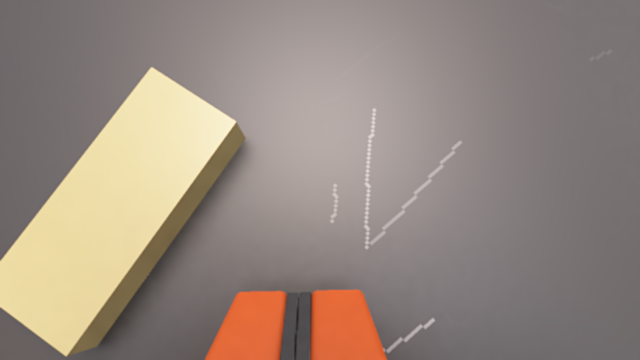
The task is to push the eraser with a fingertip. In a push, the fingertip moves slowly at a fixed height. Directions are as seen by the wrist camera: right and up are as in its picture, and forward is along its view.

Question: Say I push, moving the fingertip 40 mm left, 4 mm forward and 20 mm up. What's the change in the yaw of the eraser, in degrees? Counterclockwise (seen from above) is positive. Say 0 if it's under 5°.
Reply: -48

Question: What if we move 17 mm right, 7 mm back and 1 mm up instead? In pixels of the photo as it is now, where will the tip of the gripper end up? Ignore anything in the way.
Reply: (397, 337)

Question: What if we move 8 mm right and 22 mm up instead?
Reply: (345, 207)
